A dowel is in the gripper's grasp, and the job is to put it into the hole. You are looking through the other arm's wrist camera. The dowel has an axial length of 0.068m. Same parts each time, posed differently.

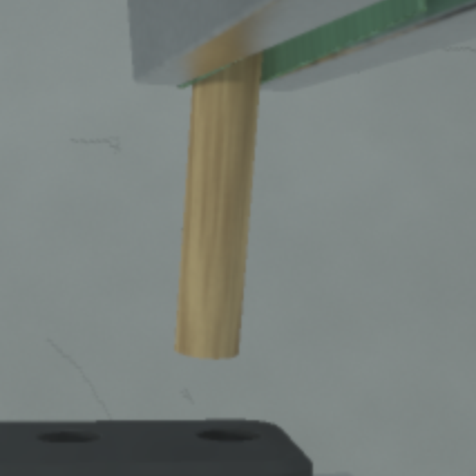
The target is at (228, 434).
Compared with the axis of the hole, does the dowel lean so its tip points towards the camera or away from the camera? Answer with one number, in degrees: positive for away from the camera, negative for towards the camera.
+6
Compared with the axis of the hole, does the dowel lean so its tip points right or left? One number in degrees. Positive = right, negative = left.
-4
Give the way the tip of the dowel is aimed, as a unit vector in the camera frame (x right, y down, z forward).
[-0.05, 0.98, 0.20]

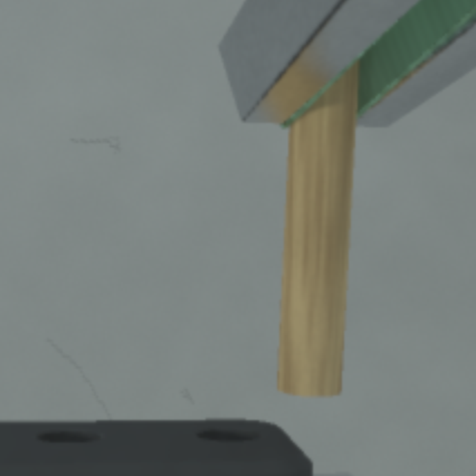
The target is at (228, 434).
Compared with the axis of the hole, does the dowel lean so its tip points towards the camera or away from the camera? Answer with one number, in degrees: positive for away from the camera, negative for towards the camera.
+3
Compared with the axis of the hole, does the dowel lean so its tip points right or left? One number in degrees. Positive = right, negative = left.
-2
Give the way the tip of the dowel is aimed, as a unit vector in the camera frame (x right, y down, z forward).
[-0.02, 0.99, 0.14]

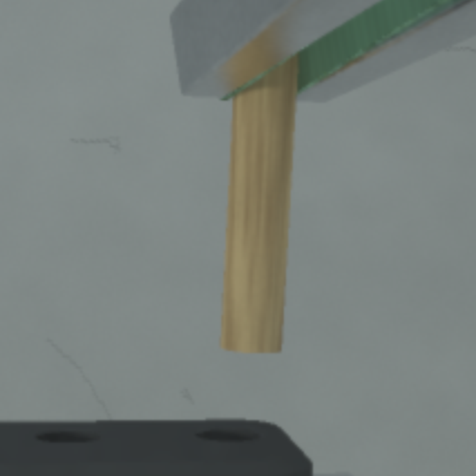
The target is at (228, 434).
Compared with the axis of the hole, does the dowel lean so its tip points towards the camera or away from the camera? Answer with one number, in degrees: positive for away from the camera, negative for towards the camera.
+1
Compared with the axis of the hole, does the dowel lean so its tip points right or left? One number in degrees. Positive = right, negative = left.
-3
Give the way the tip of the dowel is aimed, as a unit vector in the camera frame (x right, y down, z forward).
[-0.04, 0.99, 0.11]

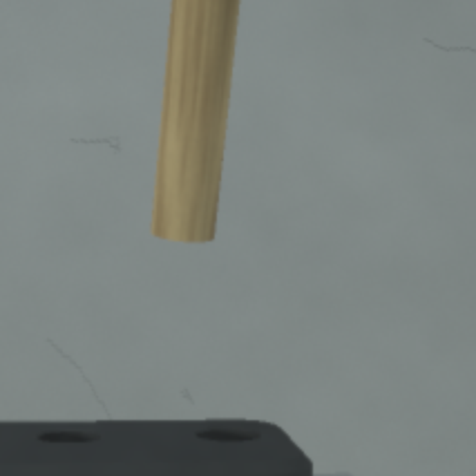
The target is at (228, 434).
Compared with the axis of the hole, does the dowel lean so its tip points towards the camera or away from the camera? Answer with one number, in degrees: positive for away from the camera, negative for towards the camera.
+11
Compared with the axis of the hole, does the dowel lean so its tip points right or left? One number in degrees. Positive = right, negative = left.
-6
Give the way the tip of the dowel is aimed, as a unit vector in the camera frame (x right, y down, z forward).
[-0.07, 0.96, 0.28]

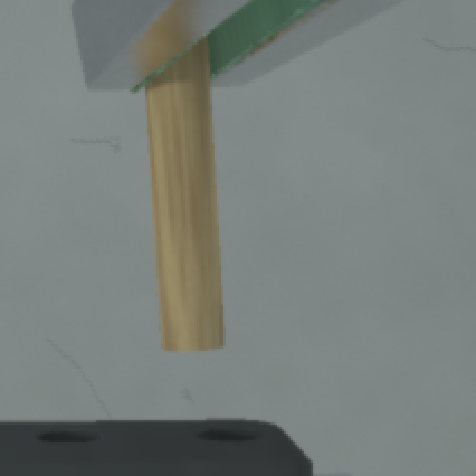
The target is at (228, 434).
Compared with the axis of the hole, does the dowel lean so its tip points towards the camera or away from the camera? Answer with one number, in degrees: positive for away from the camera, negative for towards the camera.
+2
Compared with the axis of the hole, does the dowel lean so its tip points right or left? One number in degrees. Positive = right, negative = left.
+3
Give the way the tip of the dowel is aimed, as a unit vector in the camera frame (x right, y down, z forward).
[0.07, 0.99, 0.12]

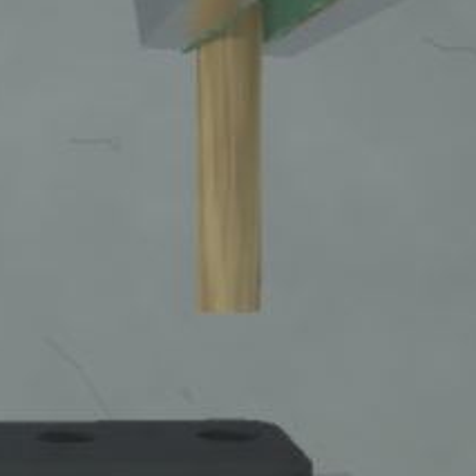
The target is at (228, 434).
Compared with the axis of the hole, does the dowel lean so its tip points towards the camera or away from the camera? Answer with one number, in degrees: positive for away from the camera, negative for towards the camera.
0
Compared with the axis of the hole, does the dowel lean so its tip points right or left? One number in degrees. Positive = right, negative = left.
0
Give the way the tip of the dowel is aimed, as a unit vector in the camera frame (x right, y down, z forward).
[0.01, 1.00, 0.09]

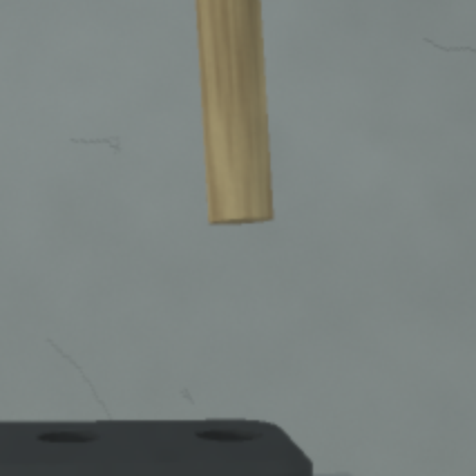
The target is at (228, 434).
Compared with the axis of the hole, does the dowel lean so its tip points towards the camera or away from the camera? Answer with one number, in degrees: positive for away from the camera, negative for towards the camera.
-5
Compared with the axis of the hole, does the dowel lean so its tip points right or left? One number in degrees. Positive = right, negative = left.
+4
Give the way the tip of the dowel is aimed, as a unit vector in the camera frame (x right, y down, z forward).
[0.06, 1.00, -0.01]

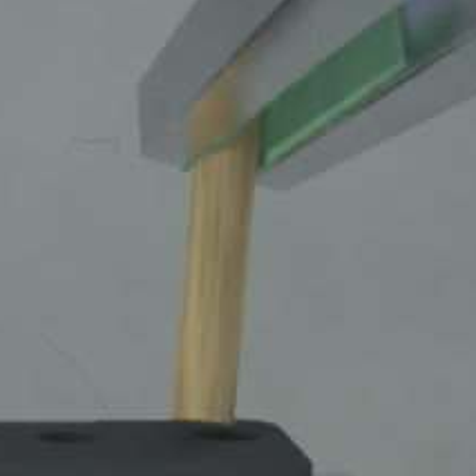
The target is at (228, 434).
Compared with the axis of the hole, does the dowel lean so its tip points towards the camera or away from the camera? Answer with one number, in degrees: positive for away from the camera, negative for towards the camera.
-13
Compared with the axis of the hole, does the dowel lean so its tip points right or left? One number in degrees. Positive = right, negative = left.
-5
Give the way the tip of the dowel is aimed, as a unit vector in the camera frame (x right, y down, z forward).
[-0.10, 0.99, -0.13]
